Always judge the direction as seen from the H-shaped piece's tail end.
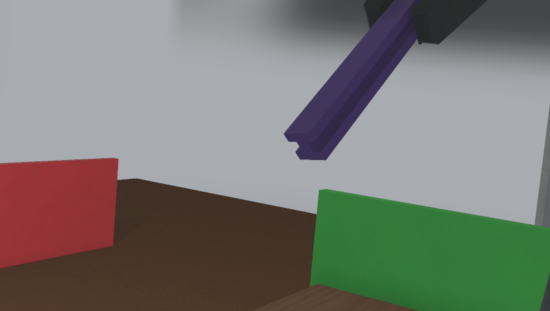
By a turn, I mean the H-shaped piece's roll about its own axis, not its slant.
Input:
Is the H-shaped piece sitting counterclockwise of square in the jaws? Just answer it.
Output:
No
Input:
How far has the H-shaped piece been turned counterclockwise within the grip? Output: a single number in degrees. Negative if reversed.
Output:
-14
